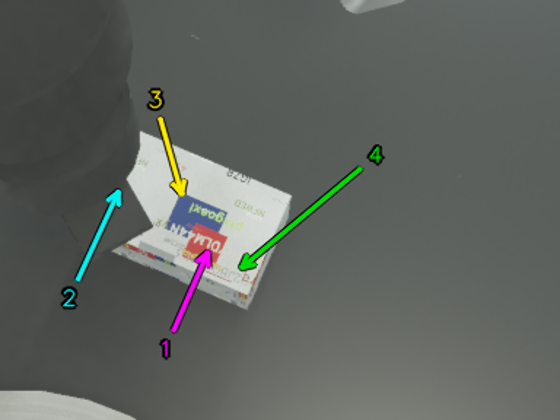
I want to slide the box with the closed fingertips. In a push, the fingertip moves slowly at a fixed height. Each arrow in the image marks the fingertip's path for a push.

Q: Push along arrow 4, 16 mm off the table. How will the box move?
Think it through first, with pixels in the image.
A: The push goes from [360, 169] to [241, 267].
In the image, it goes mostly left.
The center of mass is at [186, 219].
The push's line passes below the center of mass.
Pushing left, below the center of mass, turns it clockwise.
Answer: It slides, and turns clockwise by about 35° (seen from above).
